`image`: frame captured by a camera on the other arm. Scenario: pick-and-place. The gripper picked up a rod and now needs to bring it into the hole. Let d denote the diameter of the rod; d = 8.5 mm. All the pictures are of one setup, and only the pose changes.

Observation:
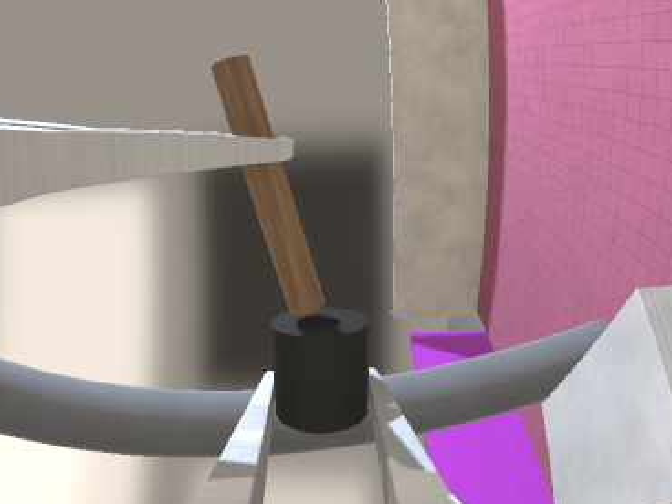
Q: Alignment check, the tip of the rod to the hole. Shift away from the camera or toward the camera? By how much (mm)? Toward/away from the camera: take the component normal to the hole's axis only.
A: away, 0.5 mm
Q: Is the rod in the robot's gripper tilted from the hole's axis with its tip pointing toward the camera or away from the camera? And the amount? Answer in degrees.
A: away, 6.7°

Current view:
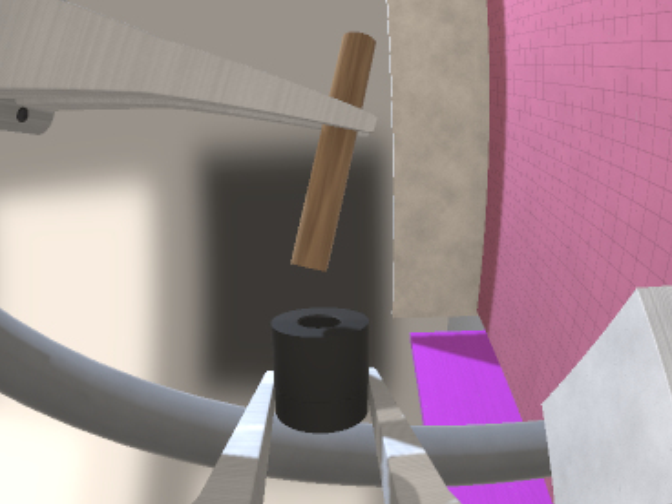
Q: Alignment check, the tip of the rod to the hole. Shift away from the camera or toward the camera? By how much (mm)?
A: toward, 0.3 mm
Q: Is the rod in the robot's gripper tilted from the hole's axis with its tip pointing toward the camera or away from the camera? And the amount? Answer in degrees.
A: toward, 9.6°

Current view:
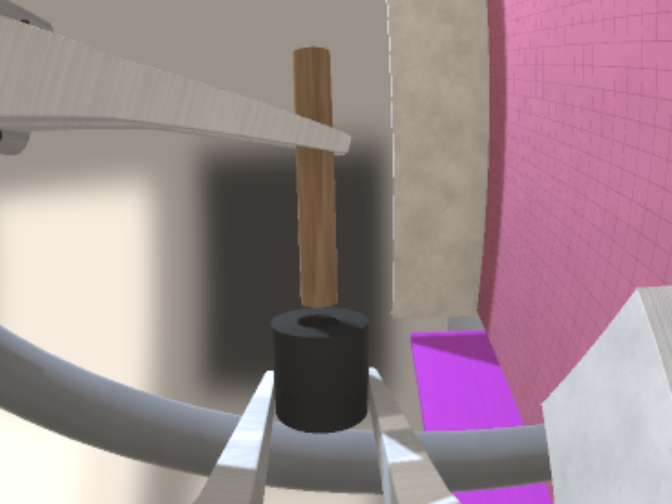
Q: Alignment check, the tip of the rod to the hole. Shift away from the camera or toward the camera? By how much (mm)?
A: 0.0 mm
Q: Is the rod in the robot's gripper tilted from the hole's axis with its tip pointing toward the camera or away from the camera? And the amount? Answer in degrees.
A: 0.0°

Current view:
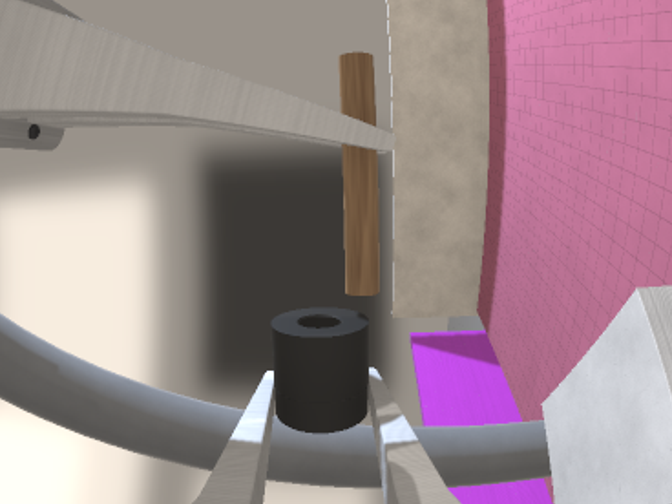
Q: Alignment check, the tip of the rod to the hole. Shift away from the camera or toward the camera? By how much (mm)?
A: toward, 7.4 mm
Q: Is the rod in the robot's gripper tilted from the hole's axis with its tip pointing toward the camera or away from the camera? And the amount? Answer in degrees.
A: 0.0°

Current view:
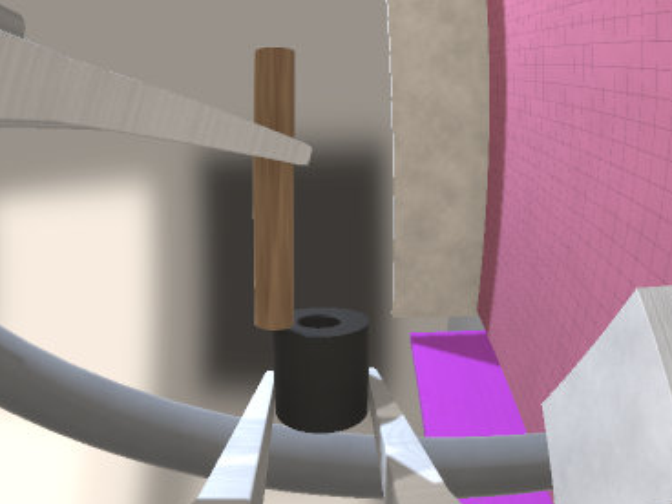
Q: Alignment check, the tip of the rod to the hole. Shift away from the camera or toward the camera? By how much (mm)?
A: away, 7.8 mm
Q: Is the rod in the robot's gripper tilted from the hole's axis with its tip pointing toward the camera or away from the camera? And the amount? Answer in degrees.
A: away, 1.0°

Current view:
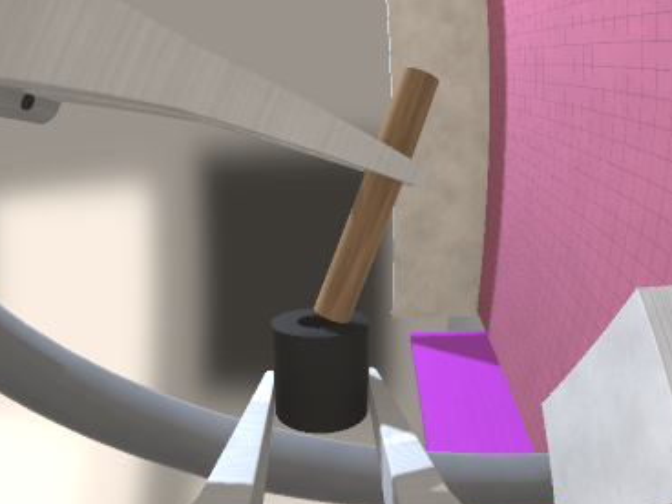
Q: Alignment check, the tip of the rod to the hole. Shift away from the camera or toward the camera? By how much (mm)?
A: away, 2.4 mm
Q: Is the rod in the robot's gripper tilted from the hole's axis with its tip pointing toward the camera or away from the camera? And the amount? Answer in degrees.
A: away, 0.8°
